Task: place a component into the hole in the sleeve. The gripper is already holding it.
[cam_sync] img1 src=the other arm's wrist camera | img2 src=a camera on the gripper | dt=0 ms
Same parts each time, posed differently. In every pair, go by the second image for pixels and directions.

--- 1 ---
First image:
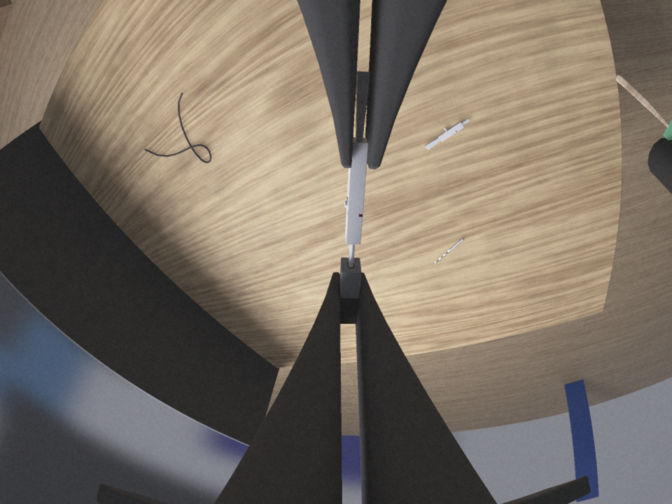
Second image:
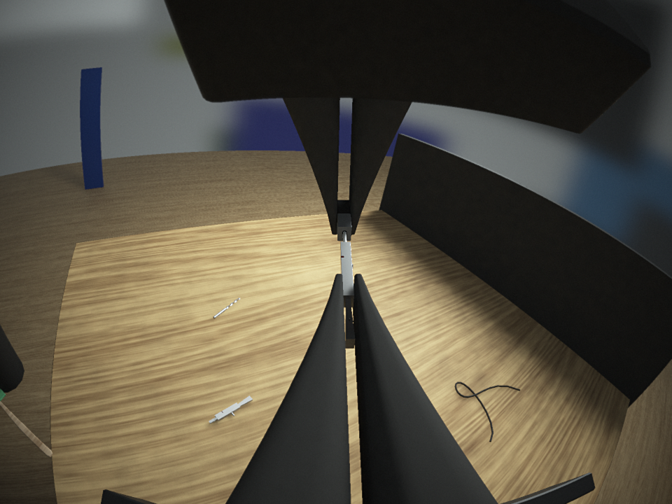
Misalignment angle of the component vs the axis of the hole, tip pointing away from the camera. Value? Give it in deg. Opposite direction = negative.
0
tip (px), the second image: (344, 234)

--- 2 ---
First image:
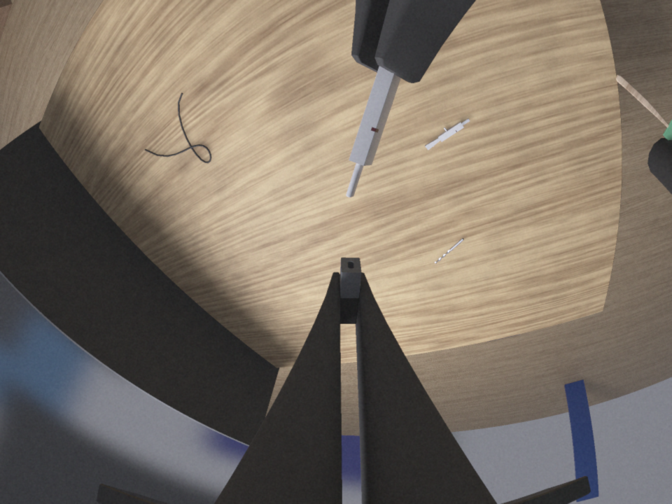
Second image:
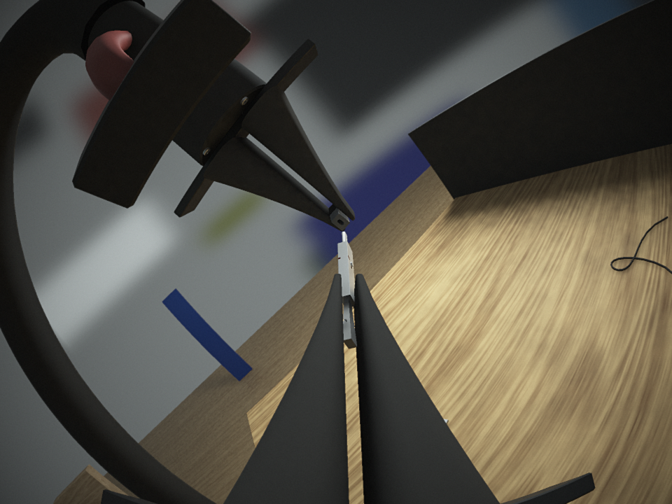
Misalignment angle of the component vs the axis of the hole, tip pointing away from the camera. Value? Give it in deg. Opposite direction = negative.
-14
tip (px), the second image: (344, 234)
